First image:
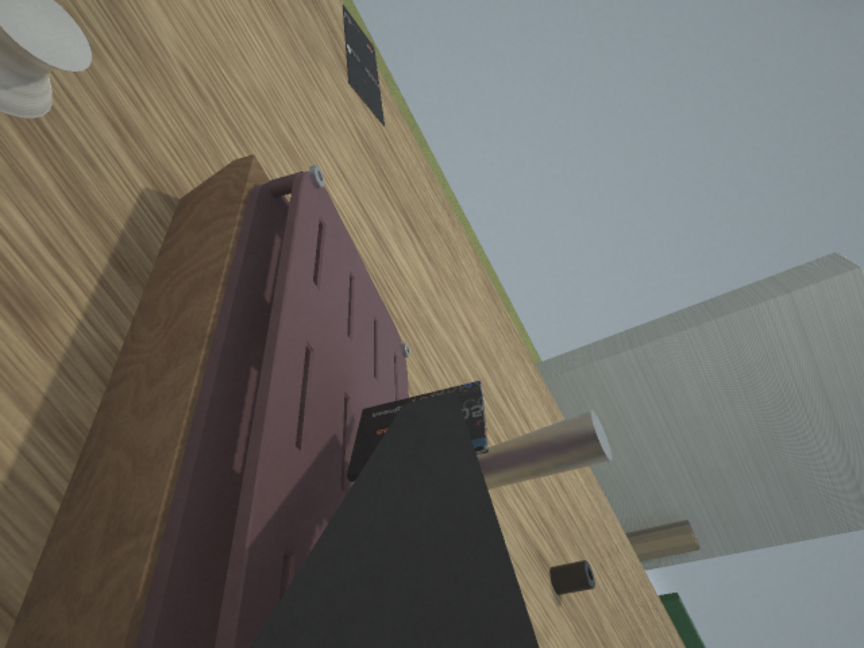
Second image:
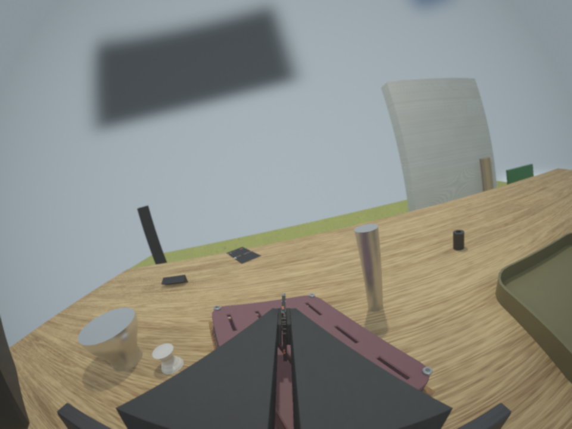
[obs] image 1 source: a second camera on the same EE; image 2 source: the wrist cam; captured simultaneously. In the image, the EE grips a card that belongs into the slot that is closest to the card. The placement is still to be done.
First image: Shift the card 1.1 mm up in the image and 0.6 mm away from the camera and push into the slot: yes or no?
No. Swing the card's back end 3 deg down in the image, pivoting on its leading end. Twist it 23 deg counterclockwise, as seen from its back end. Then make that move, and push it straight in.
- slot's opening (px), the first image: x=346, y=440
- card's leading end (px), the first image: x=356, y=442
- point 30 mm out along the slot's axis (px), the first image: x=465, y=418
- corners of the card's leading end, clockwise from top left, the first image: x=362, y=409, x=365, y=415, x=349, y=482, x=345, y=475
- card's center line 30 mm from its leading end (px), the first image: x=475, y=415
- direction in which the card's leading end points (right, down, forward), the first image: [-0.95, 0.26, 0.20]
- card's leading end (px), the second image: x=285, y=348
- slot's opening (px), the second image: x=284, y=351
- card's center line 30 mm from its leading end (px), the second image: x=283, y=304
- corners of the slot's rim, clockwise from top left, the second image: x=274, y=341, x=278, y=340, x=295, y=362, x=290, y=363
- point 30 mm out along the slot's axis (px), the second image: x=285, y=308
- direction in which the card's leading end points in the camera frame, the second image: [0.03, 1.00, 0.05]
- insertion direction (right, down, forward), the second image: [-0.02, 1.00, 0.06]
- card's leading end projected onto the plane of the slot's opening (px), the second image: x=285, y=352
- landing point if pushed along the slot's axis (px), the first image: x=345, y=444
